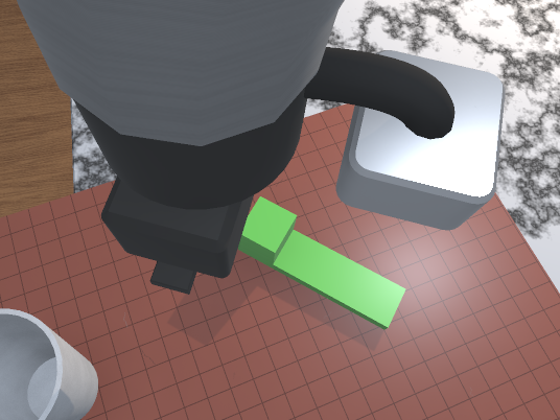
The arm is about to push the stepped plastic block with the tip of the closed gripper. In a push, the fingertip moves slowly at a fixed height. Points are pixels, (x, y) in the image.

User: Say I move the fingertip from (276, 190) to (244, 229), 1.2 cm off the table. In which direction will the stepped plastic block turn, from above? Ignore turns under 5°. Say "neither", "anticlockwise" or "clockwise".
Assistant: anticlockwise
